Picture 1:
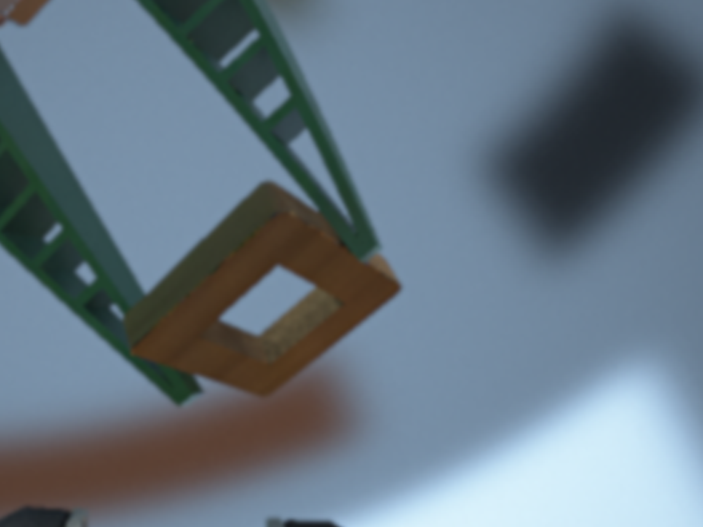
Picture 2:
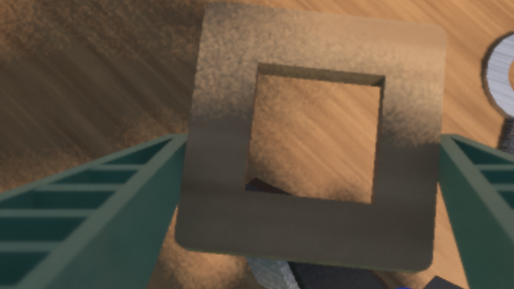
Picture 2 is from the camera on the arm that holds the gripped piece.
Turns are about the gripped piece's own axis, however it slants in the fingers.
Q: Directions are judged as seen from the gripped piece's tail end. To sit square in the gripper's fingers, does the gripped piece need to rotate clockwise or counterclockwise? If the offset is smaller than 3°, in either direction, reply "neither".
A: counterclockwise
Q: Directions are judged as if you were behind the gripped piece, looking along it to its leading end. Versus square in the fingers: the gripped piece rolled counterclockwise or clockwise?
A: clockwise
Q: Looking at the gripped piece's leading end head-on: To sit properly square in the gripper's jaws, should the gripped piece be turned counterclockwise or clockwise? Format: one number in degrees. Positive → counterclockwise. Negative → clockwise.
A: -5
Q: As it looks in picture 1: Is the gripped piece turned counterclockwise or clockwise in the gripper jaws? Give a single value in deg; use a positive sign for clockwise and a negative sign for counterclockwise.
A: -5
